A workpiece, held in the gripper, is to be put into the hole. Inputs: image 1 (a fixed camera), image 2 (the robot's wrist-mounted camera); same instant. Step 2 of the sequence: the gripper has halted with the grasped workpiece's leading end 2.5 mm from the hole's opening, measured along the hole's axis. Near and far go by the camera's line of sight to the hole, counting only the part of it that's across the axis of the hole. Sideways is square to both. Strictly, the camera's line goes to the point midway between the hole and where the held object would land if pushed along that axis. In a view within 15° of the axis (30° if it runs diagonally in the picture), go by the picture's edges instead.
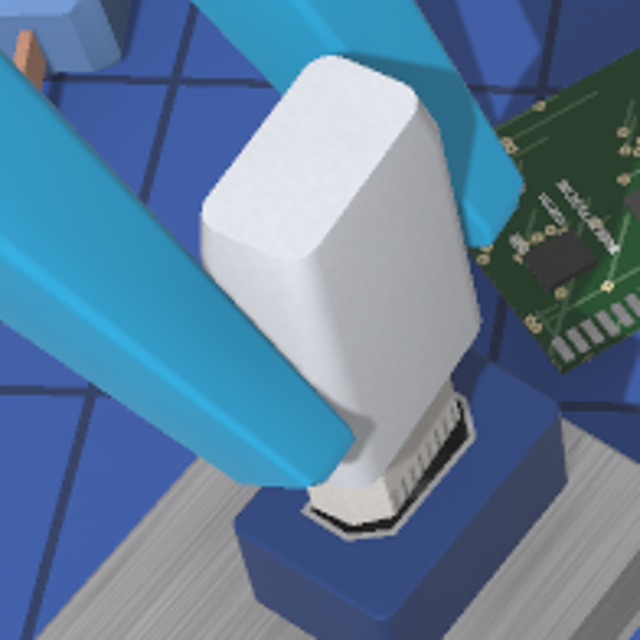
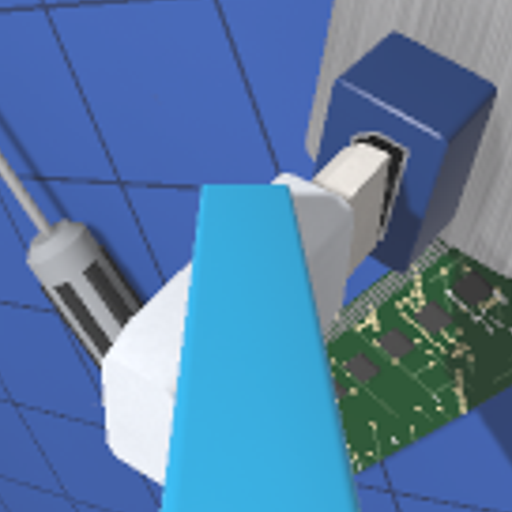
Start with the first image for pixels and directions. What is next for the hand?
Swing the workpiece's tail end 2° right, pivoting on its tip. Roll it 6° clockwise, as seen from its tail end. Then push it straight in.
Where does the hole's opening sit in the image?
(398, 463)
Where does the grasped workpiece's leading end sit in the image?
(395, 452)
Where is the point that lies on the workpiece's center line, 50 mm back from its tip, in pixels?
(317, 177)
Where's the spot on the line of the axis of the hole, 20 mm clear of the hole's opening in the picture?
(379, 365)
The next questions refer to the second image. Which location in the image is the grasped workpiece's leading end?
(361, 190)
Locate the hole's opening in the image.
(370, 181)
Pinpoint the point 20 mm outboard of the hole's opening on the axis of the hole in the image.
(294, 256)
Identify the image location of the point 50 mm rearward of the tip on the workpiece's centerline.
(157, 408)
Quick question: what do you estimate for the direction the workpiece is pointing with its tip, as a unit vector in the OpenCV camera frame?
[0.59, -0.49, 0.64]
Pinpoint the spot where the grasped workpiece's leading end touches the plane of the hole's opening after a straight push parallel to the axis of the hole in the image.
(370, 181)
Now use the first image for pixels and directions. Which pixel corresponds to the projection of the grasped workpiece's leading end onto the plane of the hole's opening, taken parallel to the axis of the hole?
(397, 464)
